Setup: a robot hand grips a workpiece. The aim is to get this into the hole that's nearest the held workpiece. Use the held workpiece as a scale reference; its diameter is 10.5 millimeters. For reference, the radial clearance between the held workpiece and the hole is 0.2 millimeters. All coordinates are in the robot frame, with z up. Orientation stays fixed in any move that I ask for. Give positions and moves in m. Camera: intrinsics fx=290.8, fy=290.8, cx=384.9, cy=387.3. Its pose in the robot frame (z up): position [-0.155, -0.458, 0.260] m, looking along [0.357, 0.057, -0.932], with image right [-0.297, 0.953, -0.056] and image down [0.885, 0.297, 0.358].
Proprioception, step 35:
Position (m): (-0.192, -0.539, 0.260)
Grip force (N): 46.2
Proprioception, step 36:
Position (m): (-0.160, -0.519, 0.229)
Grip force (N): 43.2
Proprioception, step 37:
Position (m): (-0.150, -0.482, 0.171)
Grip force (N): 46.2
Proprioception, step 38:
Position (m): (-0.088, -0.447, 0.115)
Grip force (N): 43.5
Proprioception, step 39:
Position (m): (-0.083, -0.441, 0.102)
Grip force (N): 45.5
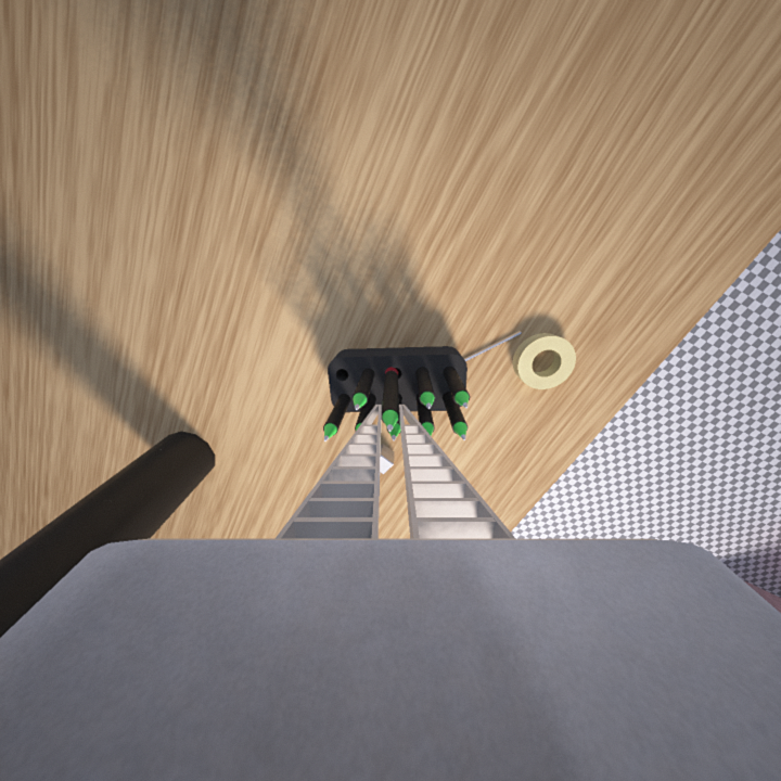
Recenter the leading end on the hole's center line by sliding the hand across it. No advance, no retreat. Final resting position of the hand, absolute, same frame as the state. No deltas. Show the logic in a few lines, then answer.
Now at (-0.083, -0.441, 0.102)
Move by (0.001, 0.003, 0.000)
x: -0.083 + 0.001 = -0.082
y: -0.441 + 0.003 = -0.438
z: 0.102 + 0.000 = 0.102
Final answer: (-0.082, -0.438, 0.102)
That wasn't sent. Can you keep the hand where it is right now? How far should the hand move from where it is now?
(0.000, 0.000, 0.000)
